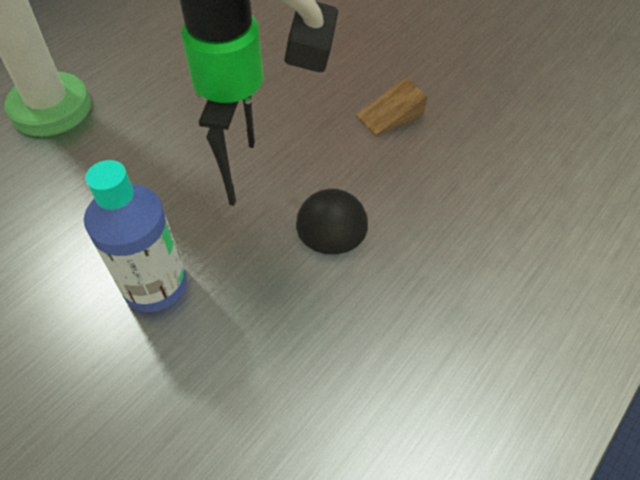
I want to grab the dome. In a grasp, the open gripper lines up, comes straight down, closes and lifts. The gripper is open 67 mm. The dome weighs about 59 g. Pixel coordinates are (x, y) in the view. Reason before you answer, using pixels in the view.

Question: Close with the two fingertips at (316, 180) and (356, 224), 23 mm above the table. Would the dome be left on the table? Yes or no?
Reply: Way in: clear.
The fingers overlap it by 13 mm from their tips.
They meet a corner or a slope.
That's too steep for friction to hold.
Answer: Yes
